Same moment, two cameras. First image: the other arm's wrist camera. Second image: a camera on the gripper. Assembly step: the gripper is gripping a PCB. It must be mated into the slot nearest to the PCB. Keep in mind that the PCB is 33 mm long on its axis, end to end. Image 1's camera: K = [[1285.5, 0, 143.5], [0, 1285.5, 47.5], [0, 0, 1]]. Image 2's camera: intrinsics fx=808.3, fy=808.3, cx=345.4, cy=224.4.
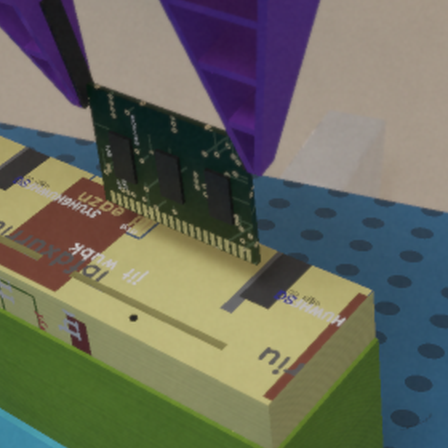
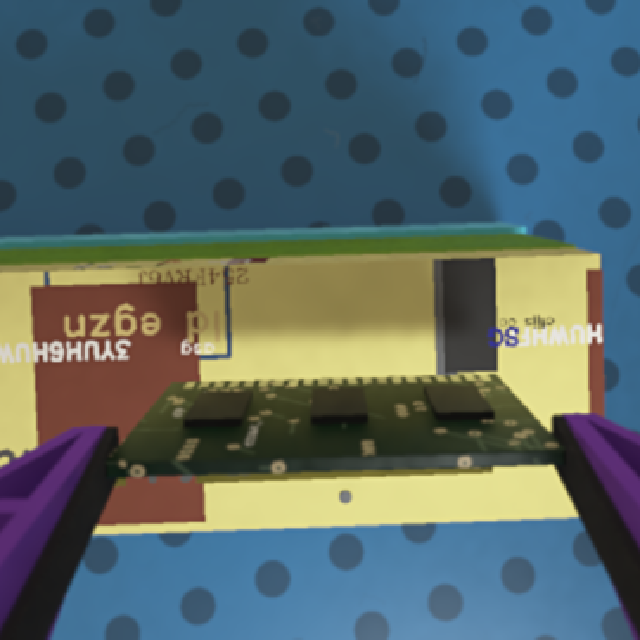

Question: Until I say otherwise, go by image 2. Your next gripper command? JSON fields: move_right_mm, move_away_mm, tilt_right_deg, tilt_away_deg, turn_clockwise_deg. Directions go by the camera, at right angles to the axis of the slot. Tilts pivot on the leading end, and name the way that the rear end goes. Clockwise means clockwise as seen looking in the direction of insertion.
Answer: {"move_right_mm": 0.9, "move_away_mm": 16.2, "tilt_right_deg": 0, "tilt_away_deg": 0, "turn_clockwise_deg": 0}

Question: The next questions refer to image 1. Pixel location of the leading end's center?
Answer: (180, 229)

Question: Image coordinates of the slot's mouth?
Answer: (144, 308)

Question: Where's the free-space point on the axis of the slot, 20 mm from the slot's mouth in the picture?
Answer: (133, 239)

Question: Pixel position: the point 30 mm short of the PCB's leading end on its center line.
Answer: (165, 122)

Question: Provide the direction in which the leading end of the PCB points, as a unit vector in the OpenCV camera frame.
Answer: [0.12, 0.85, 0.51]

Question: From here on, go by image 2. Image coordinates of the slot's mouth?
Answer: (344, 471)

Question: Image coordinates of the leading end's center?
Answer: (334, 383)

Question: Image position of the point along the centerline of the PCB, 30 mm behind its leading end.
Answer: (336, 453)

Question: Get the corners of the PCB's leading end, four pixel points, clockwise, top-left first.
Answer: (174, 381), (493, 373), (493, 385), (175, 393)

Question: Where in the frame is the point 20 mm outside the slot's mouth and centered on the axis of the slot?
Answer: (347, 525)

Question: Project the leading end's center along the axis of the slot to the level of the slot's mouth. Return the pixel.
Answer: (334, 366)

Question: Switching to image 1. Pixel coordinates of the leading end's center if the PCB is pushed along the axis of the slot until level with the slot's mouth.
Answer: (185, 266)
